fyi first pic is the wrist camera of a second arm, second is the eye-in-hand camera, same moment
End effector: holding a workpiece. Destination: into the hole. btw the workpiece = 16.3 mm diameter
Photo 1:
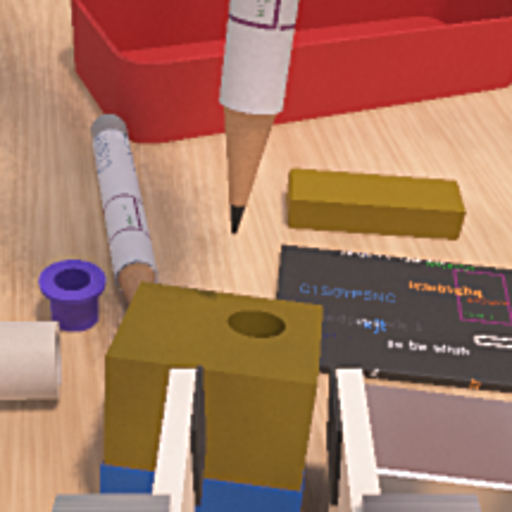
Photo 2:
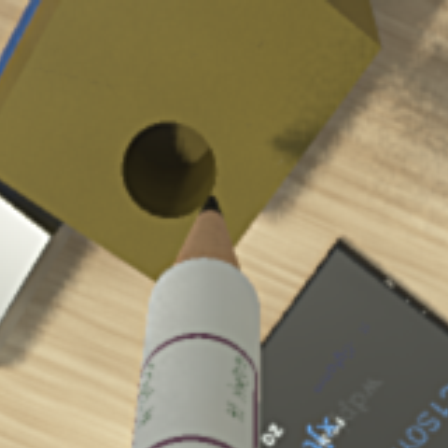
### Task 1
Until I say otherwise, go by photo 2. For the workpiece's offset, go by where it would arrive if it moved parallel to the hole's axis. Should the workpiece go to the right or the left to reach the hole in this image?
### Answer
The left
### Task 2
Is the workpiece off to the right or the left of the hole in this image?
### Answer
The right
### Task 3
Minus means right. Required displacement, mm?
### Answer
7.4 mm
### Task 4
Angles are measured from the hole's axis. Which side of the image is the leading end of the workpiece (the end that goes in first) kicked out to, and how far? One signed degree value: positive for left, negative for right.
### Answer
-2°
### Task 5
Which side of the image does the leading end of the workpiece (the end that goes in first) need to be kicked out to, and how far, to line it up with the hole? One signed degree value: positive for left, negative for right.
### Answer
2°
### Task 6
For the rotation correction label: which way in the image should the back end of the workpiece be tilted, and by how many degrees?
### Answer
Right, 2°
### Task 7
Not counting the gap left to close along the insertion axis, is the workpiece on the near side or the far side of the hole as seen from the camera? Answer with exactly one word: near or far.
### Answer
near
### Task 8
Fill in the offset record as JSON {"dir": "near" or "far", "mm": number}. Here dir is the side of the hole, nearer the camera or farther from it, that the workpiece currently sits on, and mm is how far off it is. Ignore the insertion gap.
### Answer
{"dir": "near", "mm": 6.2}
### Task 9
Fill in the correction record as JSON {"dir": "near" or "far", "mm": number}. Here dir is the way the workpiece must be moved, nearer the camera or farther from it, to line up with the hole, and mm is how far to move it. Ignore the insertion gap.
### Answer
{"dir": "far", "mm": 6.2}
